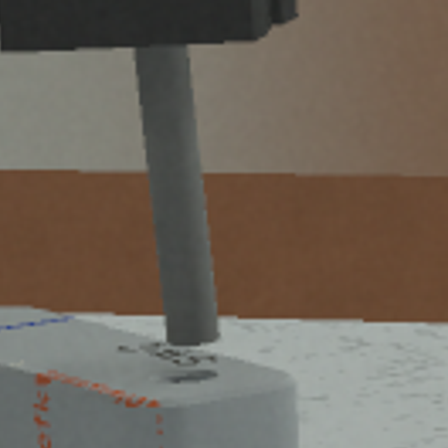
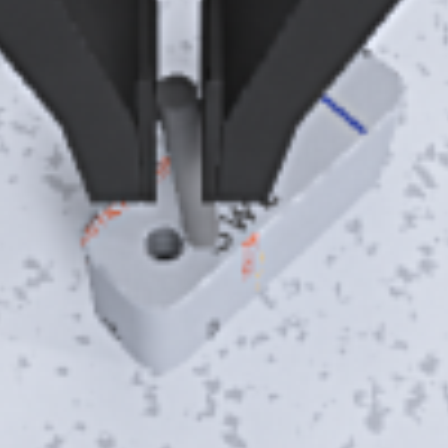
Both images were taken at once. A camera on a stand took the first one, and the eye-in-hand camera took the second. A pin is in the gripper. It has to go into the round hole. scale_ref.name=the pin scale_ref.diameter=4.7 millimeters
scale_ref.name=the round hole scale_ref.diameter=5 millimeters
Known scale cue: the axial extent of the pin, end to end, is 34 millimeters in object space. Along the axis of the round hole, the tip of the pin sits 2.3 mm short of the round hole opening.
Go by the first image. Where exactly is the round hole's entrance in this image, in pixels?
[184, 375]
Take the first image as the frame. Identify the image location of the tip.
[193, 339]
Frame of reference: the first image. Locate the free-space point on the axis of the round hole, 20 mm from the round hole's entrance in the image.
[173, 147]
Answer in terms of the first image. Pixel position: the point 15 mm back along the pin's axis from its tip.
[174, 173]
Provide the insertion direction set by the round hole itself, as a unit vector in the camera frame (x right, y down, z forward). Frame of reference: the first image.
[0.03, 0.98, 0.18]
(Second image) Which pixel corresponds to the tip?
[202, 233]
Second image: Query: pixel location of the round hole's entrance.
[164, 242]
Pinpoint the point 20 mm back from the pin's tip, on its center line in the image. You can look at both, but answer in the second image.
[187, 156]
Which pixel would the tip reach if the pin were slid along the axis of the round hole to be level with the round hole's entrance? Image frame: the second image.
[202, 240]
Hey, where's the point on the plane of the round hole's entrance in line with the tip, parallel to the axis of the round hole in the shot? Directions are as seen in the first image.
[194, 364]
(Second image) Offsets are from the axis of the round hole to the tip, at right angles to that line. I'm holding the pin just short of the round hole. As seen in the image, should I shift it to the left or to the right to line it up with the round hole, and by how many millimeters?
To the left, 5.1 mm
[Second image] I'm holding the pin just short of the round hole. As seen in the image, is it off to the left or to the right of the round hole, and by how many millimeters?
To the right, 5.1 mm
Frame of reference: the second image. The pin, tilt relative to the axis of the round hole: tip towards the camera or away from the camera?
Towards
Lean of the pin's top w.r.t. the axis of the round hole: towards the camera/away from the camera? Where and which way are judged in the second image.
Away
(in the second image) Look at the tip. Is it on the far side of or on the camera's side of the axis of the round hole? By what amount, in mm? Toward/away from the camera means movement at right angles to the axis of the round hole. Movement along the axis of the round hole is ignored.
0.2 mm to the far side
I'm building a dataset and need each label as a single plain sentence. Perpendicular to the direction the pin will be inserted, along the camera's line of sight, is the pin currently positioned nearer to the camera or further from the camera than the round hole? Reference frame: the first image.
It is positioned further from the camera.
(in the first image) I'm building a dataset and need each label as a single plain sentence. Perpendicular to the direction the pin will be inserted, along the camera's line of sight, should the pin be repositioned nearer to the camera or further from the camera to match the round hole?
It should be repositioned nearer to the camera.
